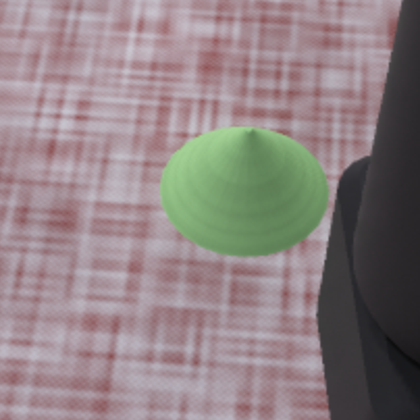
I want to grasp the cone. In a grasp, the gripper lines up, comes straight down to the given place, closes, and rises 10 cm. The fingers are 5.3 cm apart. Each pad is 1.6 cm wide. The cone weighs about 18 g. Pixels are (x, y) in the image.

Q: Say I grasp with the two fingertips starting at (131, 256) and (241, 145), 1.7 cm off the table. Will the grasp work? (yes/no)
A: no
